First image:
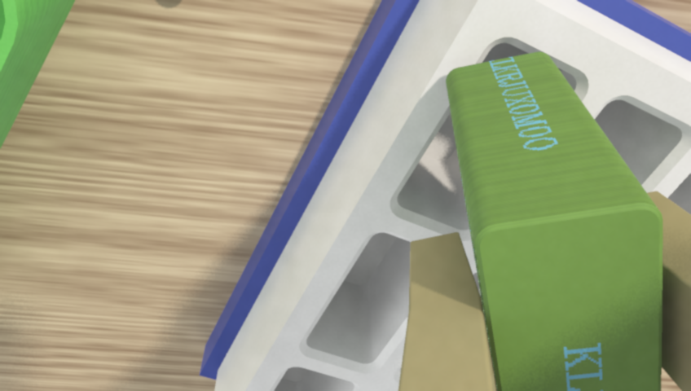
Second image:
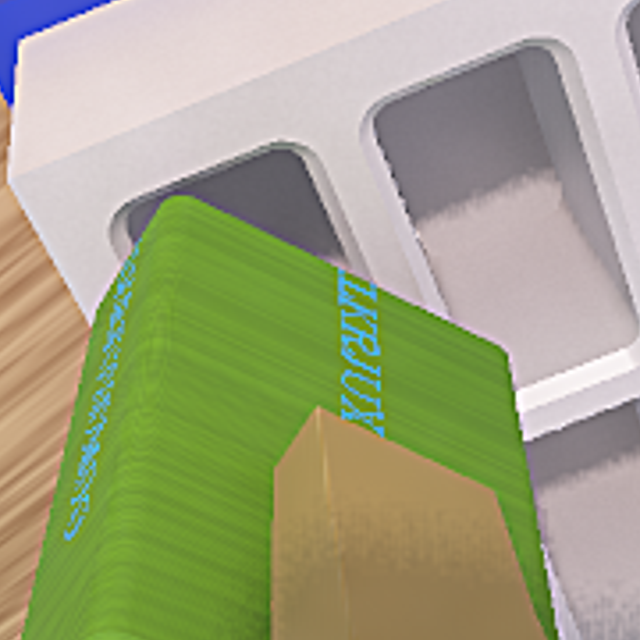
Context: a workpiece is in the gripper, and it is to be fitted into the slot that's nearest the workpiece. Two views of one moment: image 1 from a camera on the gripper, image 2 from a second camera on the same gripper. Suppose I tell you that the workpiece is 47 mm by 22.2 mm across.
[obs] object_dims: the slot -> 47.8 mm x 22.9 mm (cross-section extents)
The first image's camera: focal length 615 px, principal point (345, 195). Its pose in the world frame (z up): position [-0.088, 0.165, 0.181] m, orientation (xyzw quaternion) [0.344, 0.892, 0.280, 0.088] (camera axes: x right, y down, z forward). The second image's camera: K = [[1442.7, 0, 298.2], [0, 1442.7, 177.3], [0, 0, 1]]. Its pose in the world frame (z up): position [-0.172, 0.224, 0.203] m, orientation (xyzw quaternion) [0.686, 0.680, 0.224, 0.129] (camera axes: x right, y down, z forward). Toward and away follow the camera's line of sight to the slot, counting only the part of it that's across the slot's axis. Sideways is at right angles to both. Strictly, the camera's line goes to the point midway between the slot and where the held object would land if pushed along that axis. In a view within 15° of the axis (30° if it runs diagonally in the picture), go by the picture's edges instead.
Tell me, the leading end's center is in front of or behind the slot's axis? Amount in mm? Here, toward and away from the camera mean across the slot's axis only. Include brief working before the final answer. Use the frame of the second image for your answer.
The second image: leading end at (303, 336), slot at (280, 336)
The first image: leading end at (508, 158), slot at (483, 149)
Let g be the gap along the axis, d the offset away from the second image's camera, and s the offset to the right in the second image
s ≈ 2.7 mm
In the second image it looks 0.7 mm out along the axis: 0.59 g + 0.81 d - 0.01 s = 0.7
In the first image it looks 4.2 mm across the axis (right is positive): -0.9 d + 0.44 s = 4.2
Solving: g = 5.8 mm, d = -3.3 mm
Answer: 3.3 mm in front
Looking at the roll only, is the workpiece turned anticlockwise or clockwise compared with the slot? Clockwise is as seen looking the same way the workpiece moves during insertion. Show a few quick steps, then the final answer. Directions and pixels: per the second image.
Across its leading end, its midline runs from (133, 256) to (463, 411)
Matched to the slot, that would run from (231, 183) to (367, 471)
So it's rolled about 39° anticlockwise
Answer: anticlockwise
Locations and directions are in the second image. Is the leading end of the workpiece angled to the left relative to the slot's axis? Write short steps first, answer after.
Leading end at (303, 336)
10 mm back along its center line: (302, 389)
If it were straight, that would be at (315, 387)
The difference has a component of 13.0 px to the left
At about 8.75 px/mm, that's 13.0 / 8.75 = 1.5 mm
Its back end leans asin(1.5 / 10) = 9° that way, so its leading end points to the right
Answer: no
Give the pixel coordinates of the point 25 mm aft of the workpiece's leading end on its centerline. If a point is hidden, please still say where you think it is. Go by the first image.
(527, 214)
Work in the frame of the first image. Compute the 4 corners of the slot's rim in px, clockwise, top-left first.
(499, 41), (585, 83), (470, 238), (393, 208)
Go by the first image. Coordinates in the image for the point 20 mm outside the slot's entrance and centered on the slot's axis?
(504, 197)
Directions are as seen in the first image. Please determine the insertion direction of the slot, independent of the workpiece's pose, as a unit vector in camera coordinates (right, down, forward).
[-0.04, -0.56, 0.83]
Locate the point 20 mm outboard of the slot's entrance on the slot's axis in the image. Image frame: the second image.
(302, 438)
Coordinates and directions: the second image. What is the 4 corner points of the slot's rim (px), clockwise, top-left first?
(116, 221), (297, 148), (426, 437), (266, 499)
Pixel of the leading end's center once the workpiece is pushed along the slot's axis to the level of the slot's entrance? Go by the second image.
(297, 309)
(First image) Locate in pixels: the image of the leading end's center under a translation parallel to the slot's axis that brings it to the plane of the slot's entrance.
(501, 145)
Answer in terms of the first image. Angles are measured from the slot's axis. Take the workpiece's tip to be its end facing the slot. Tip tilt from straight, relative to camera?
8° away from the camera.
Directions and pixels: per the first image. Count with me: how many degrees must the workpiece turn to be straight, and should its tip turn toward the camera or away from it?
8 degrees, toward the camera.
